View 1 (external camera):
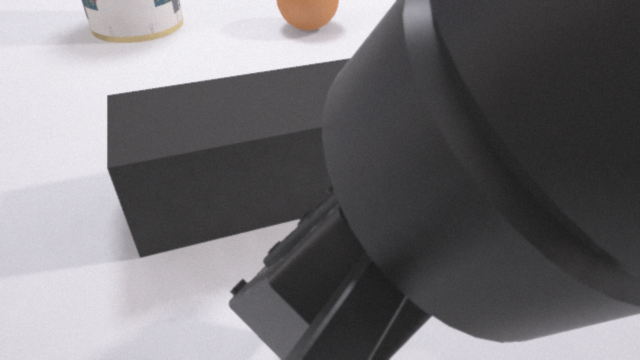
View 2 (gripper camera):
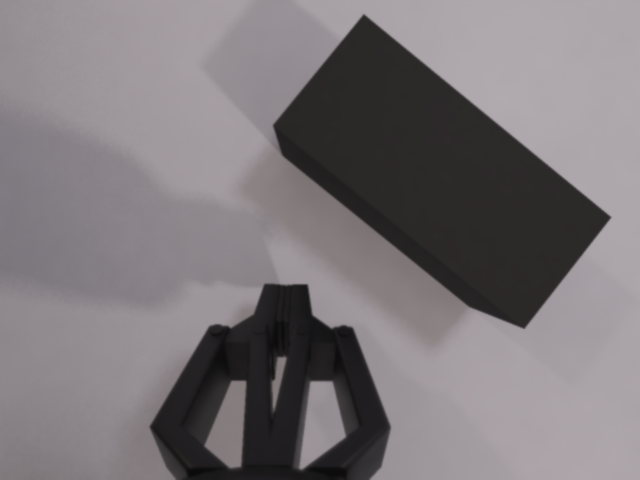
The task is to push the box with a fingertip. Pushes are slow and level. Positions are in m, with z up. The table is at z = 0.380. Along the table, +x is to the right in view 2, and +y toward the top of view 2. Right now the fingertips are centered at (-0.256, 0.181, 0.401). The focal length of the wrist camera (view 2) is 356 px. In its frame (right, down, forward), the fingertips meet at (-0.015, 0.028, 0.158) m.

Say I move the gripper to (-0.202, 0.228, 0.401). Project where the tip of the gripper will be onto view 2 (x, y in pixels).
(405, 198)

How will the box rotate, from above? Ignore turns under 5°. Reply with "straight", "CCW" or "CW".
straight

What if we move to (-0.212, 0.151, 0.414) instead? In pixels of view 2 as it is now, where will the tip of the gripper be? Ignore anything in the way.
(391, 380)

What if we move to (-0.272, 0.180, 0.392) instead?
(252, 302)

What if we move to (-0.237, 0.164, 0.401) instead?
(327, 341)

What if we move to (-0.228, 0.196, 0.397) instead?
(347, 269)

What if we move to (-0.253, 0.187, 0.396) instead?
(292, 288)
